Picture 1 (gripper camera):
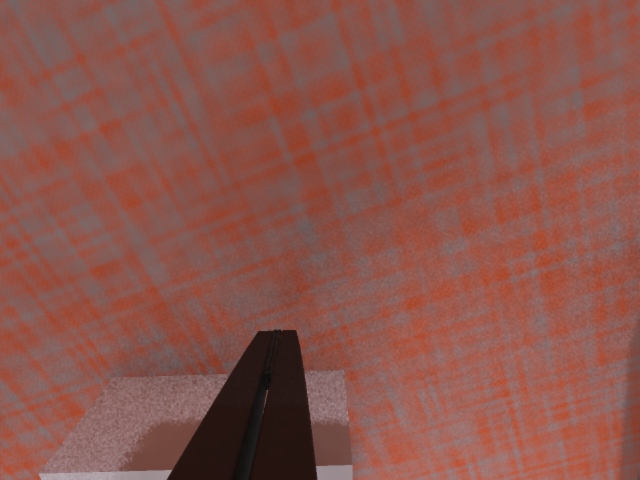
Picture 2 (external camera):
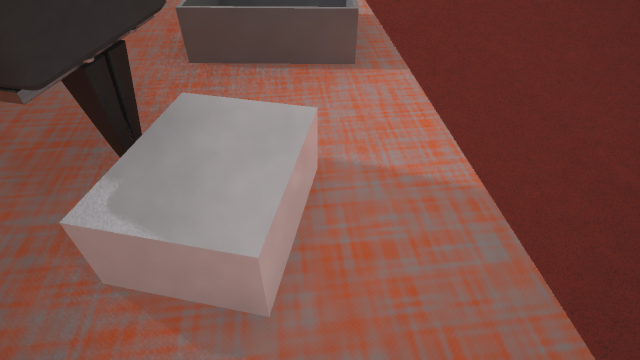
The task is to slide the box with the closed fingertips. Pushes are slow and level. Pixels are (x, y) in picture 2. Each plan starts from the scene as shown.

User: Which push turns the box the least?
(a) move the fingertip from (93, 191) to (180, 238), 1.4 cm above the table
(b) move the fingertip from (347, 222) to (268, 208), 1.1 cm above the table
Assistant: (b)

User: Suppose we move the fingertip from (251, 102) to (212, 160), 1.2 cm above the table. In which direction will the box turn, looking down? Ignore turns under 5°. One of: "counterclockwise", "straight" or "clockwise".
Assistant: counterclockwise

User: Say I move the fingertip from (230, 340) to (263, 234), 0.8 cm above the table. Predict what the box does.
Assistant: It slides, and turns counterclockwise by about 20° (seen from above).

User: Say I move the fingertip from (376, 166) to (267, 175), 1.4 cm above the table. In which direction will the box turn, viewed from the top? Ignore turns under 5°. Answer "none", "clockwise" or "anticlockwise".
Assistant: anticlockwise

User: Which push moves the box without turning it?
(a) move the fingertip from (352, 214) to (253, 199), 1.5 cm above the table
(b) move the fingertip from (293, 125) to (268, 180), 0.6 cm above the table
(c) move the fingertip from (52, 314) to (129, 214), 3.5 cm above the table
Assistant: (a)

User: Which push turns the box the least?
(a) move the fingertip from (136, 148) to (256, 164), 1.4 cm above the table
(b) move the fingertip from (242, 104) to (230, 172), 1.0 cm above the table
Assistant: (b)

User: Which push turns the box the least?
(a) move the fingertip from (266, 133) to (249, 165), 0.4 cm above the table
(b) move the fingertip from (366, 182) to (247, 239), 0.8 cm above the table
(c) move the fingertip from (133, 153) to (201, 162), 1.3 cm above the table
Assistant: (a)
